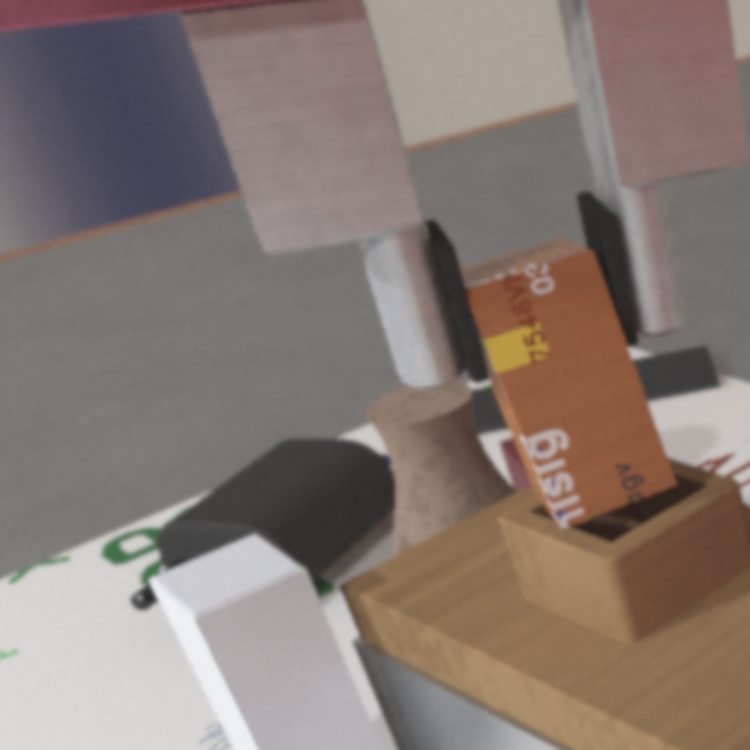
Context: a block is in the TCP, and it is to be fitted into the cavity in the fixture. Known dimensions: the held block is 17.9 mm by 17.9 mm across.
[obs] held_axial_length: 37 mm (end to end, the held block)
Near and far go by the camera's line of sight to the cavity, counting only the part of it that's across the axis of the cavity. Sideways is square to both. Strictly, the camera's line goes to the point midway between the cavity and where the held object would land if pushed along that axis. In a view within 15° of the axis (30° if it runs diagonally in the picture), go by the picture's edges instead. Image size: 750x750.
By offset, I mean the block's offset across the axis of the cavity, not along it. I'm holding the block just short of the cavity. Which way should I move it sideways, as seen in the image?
Right.

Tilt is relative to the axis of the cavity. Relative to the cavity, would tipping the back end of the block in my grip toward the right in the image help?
Yes

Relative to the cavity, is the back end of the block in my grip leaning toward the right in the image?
No

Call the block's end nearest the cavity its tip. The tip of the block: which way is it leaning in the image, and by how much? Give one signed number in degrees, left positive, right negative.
-5°

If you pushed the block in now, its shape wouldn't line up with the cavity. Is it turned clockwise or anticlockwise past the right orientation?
It's turned clockwise past it.

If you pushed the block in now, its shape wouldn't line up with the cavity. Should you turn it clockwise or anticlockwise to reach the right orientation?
Turn it anticlockwise.

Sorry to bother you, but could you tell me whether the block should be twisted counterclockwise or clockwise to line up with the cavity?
Counterclockwise

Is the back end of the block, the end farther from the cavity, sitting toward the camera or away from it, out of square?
Away from it

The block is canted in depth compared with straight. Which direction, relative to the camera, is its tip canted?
Toward the camera
